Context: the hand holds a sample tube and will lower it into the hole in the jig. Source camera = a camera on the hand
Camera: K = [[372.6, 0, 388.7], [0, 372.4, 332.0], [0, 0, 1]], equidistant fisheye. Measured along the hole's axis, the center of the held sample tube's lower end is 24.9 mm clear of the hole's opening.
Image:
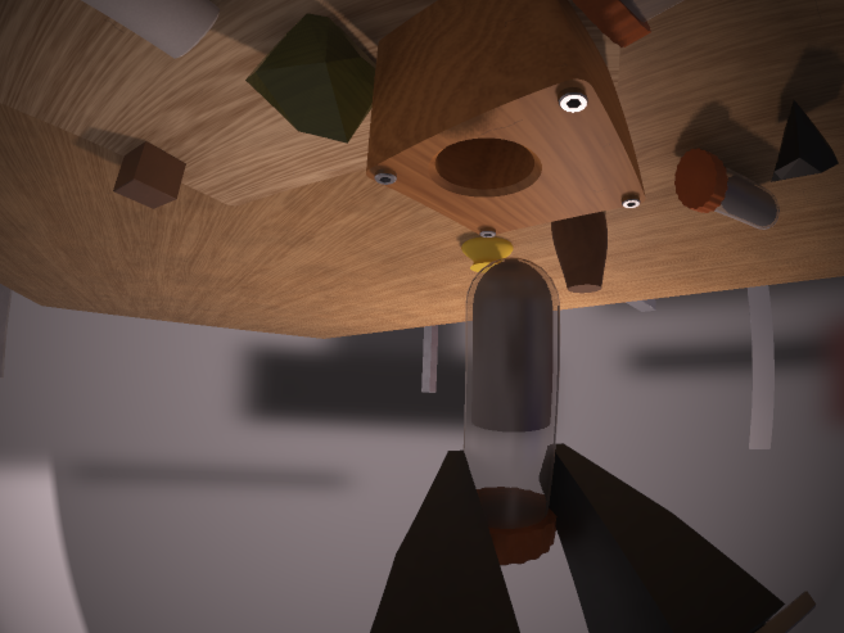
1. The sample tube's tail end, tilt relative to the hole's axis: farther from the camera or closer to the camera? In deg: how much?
7° farther
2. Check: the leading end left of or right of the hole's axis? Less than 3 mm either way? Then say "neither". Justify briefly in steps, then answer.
Leading end at (511,259), hole at (485,171)
Gap along the axis ≈ 24.9 mm
Pushed straight in, it lands at (506,184)
Its miss has a component of 20.3 px right
Scale that way ≈ 3.24 px/mm
Offset = 20.3 / 3.24 = 6.3 mm
=> right
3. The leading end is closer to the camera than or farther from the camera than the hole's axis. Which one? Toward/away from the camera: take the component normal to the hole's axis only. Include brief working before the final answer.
Leading end at (511,259), hole at (485,171)
Gap along the axis ≈ 24.9 mm
Pushed straight in, it lands at (506,184)
Its miss has a component of 14.3 px farther from the camera
Scale that way ≈ 1.63 px/mm
Offset = 14.3 / 1.63 = 8.8 mm
=> farther
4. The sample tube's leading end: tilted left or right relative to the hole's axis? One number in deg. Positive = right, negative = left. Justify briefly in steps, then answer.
Leading end at (511,259)
50 mm back along its center line: (510,429)
If it were straight, that would be at (509,433)
The difference has a component of 1.6 px right
At about 3.42 px/mm, that's 1.6 / 3.42 = 0.5 mm
Its tail end leans asin(0.5 / 50) = 1° that way, so its leading end points left
=> -1
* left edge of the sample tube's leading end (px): (501,259)
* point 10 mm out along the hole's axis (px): (487,200)
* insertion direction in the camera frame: [0.04, -0.99, 0.12]
